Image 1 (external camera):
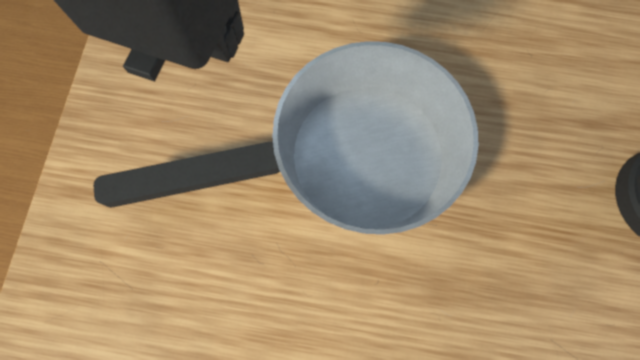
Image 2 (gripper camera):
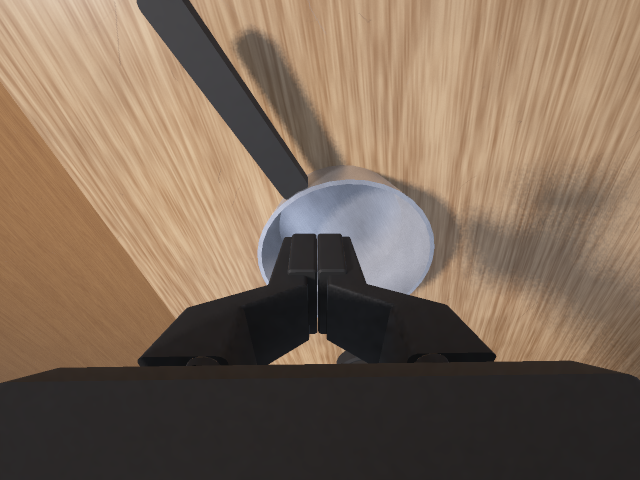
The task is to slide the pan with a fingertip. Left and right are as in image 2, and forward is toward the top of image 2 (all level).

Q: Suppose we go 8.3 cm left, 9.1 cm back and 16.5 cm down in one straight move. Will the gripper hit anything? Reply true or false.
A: true
